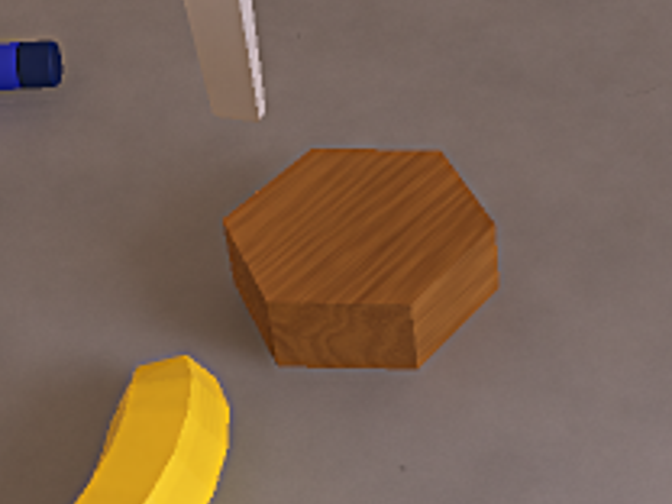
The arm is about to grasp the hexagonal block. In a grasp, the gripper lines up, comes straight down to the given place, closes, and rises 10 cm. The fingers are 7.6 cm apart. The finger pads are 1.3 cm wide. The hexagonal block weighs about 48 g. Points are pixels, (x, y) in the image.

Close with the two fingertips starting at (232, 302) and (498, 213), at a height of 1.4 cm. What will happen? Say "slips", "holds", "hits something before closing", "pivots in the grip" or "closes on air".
holds
